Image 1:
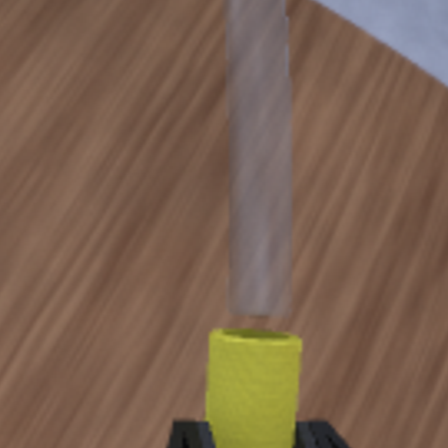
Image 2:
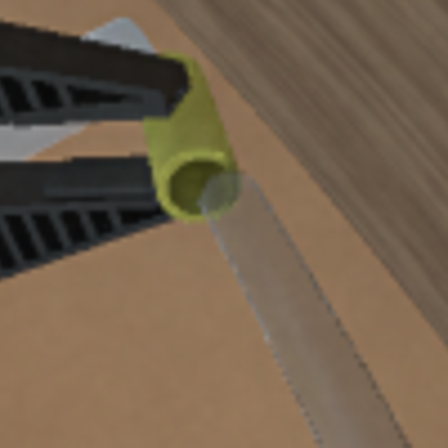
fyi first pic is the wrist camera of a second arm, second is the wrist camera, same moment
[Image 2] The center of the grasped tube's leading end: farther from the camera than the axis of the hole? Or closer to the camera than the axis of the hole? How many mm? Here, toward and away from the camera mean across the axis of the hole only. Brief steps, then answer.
Image 2: leading end at (228, 196), hole at (199, 187)
Image 1: leading end at (258, 316), hole at (255, 334)
Let g be the gap along the axis, d the offset away from image 2's camera, and s the offset to the right in image 2
s ≈ 4.2 mm
In image 2 it looks 2.7 mm out along the axis: 0.51 g + 0.86 d - 0.02 s = 2.7
In image 1 it looks 3.0 mm out along the axis: 0.99 g + 0.04 d + 0.12 s = 3.0
Solving: g = 2.4 mm, d = 1.8 mm
Answer: 1.8 mm farther
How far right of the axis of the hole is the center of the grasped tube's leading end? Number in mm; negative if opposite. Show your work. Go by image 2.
Leading end at (228, 196), hole at (199, 187)
Gap along the axis ≈ 2.5 mm
Pushed straight in, it lands at (226, 189)
Its miss has a component of 24.7 px right
Scale that way ≈ 5.86 px/mm
Offset = 24.7 / 5.86 = 4.2 mm
Answer: +4.2
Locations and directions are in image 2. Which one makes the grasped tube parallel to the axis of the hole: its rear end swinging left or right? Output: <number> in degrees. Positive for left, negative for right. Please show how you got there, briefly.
Leading end at (228, 196)
50 mm back along its center line: (329, 379)
If it were straight, that would be at (286, 388)
The difference has a component of 43.4 px right
At about 7.48 px/mm, that's 43.4 / 7.48 = 5.8 mm
Its rear end leans asin(5.8 / 50) = 7° that way, so its leading end points left
Answer: +7
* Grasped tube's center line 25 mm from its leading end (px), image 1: (260, 163)
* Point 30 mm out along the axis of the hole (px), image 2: (227, 288)
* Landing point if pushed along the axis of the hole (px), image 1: (258, 331)
